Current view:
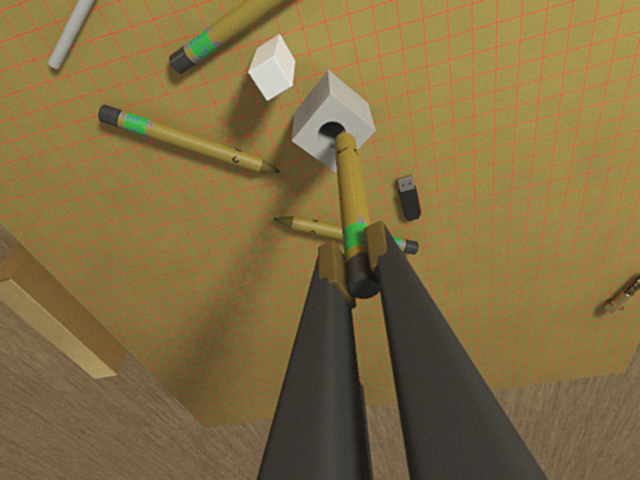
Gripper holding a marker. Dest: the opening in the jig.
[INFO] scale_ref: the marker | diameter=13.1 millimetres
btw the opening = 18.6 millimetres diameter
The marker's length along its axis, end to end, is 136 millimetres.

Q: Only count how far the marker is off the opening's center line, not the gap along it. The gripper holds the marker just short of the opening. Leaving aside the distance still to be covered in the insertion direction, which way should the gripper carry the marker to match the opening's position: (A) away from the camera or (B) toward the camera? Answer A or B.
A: A
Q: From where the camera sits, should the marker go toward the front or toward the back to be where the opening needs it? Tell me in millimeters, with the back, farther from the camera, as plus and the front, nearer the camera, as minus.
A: +2.4 mm
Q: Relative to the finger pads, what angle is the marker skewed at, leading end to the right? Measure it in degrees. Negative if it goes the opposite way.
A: 0
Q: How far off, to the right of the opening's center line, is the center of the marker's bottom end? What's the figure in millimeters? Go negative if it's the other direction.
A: 7.5
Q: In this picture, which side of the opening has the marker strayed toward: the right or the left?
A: It has strayed toward the right.
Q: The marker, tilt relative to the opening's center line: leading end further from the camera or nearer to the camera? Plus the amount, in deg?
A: 0°
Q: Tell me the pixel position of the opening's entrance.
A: [332, 135]
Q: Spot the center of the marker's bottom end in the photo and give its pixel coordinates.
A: [343, 130]
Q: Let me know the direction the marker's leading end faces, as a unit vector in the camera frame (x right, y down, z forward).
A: [0.00, -0.65, 0.76]
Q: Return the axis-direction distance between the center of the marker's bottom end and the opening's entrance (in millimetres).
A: 1.4 mm
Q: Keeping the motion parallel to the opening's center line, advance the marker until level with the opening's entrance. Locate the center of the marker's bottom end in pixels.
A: [343, 129]
